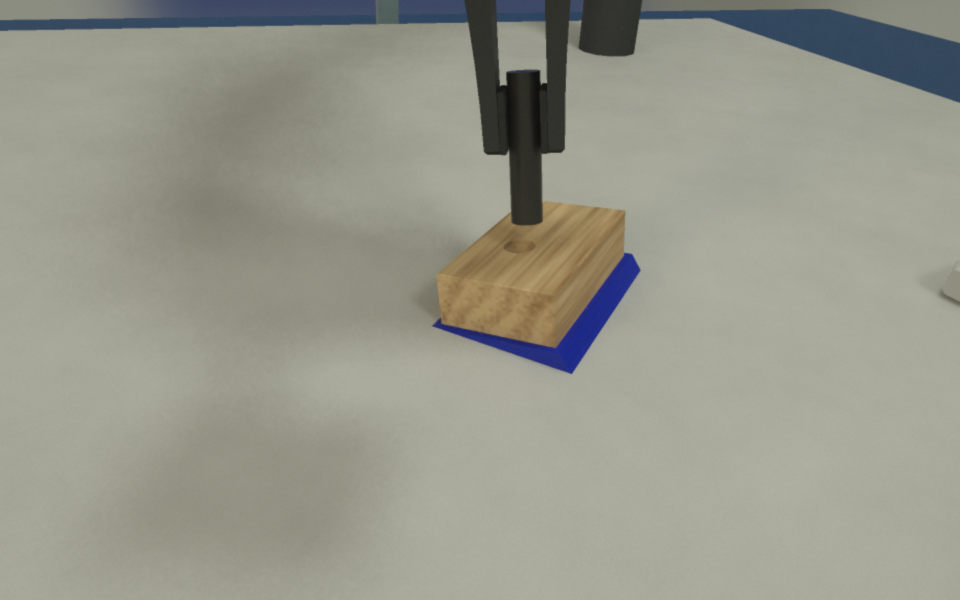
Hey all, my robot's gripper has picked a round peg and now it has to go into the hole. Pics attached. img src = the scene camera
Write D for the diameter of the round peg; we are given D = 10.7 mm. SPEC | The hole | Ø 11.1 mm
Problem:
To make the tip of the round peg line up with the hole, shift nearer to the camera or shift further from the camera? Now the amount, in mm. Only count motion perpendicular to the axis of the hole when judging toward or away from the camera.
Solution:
further, 1 mm
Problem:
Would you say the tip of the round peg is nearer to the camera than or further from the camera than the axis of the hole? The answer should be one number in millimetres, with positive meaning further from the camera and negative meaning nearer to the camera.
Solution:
-1
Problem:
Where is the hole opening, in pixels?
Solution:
(519, 246)
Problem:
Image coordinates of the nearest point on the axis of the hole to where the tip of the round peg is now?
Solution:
(518, 220)
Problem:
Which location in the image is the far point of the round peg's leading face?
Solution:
(526, 216)
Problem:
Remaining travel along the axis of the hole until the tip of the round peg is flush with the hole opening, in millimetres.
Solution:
10 mm
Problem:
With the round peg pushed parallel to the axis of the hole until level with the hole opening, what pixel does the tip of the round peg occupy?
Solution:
(528, 246)
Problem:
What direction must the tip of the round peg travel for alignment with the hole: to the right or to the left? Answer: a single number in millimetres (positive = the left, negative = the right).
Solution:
+3
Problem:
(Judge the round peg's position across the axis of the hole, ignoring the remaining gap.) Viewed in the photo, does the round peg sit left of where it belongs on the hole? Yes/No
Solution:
No
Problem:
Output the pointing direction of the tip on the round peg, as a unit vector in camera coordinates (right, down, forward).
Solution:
[0.05, 0.92, 0.39]
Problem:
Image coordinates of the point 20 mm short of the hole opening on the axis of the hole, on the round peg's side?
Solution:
(516, 191)
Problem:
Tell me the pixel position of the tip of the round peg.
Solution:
(527, 221)
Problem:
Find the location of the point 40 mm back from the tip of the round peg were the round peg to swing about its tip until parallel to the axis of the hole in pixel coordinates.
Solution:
(522, 101)
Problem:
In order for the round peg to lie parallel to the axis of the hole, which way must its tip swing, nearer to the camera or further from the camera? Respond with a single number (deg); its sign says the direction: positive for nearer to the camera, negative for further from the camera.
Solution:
-6
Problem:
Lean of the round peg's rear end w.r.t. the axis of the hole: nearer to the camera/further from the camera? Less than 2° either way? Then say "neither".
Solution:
further
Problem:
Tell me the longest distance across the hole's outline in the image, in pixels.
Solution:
32 px
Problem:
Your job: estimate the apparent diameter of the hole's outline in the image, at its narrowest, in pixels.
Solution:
13 px
